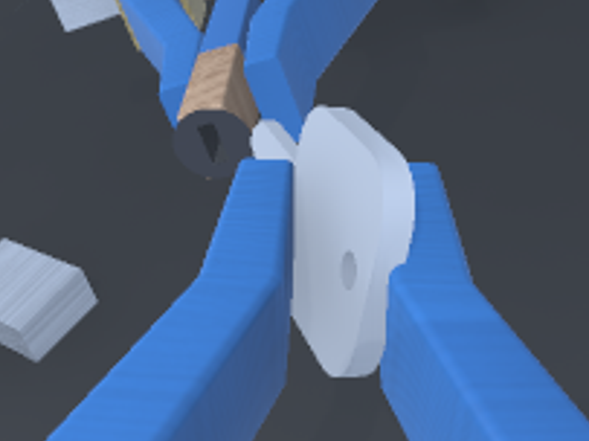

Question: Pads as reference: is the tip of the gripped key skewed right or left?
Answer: Left
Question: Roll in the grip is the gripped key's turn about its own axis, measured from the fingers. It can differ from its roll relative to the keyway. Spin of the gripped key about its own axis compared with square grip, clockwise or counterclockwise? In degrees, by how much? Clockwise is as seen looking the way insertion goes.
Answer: Clockwise, 10°
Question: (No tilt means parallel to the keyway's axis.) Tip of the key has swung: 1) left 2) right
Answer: 1
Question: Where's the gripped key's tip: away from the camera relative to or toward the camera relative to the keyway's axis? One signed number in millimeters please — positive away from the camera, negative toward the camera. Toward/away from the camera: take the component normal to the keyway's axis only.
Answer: -8.3
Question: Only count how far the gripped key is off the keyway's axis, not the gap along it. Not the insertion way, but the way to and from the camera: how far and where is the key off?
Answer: 8.3 mm too close to the camera
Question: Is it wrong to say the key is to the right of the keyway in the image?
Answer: No
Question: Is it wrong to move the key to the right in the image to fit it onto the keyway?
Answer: Yes
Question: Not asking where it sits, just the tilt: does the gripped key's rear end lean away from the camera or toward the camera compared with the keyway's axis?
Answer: Toward
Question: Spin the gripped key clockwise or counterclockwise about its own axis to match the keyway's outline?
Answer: Counterclockwise
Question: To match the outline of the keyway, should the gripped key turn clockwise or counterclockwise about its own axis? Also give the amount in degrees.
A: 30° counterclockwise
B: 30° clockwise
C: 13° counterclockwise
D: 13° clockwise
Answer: A
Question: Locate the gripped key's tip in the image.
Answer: (259, 136)
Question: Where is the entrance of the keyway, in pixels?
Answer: (213, 143)
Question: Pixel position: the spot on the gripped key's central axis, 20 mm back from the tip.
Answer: (302, 192)
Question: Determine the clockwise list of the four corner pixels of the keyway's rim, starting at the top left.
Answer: (196, 126), (213, 122), (230, 160), (213, 164)
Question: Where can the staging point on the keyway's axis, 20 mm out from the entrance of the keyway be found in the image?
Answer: (194, 224)
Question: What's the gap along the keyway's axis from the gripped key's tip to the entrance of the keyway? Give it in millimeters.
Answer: 8.0 mm
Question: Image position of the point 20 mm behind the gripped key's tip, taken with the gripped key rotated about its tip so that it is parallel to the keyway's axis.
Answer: (245, 224)
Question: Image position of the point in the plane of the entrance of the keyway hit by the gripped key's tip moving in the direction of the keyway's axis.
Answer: (264, 107)
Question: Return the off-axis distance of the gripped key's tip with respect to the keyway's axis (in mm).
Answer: 10.5 mm
